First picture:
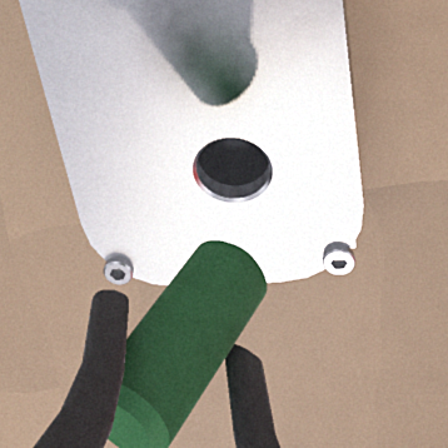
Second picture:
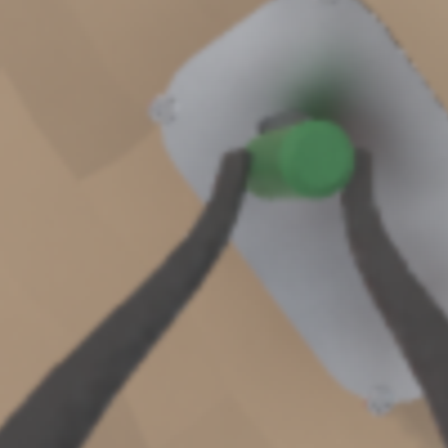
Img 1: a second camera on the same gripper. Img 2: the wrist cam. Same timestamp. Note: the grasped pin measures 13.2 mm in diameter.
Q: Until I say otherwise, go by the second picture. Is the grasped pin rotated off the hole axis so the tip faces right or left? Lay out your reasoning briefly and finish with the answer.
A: Tip at (268, 166)
30 mm back along its center line: (311, 160)
If it were straight, that would be at (252, 204)
The difference has a component of 57.9 px right
At about 5.87 px/mm, that's 57.9 / 5.87 = 9.9 mm
Its rear end leans asin(9.9 / 30) = 19° that way, so its tip points left
=> Left

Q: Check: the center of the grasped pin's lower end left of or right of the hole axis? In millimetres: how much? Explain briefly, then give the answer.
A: Tip at (268, 166), hole at (286, 143)
Gap along the axis ≈ 25.6 mm
Pushed straight in, it lands at (279, 141)
Its miss has a component of 7.5 px left
Scale that way ≈ 4.52 px/mm
Offset = 7.5 / 4.52 = 1.7 mm
=> 1.7 mm left

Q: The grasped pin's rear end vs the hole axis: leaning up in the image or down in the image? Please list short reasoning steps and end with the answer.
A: Tip at (268, 166)
30 mm back along its center line: (311, 160)
If it were straight, that would be at (252, 204)
The difference has a component of 40.9 px up in the image
At about 5.8 px/mm, that's 40.9 / 5.8 = 7.1 mm
Its rear end leans asin(7.1 / 30) = 14° that way, so its tip points down in the image
=> Up
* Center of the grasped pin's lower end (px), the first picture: (234, 265)
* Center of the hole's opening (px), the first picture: (232, 171)
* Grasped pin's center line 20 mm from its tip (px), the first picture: (175, 349)
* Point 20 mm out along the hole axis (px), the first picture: (227, 238)
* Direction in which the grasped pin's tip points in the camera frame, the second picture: [-0.32, 0.18, 0.93]
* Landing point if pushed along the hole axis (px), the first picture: (239, 175)

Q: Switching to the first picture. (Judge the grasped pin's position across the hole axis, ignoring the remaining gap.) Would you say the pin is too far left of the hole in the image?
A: No

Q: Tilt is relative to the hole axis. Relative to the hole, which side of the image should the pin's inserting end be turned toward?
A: Left
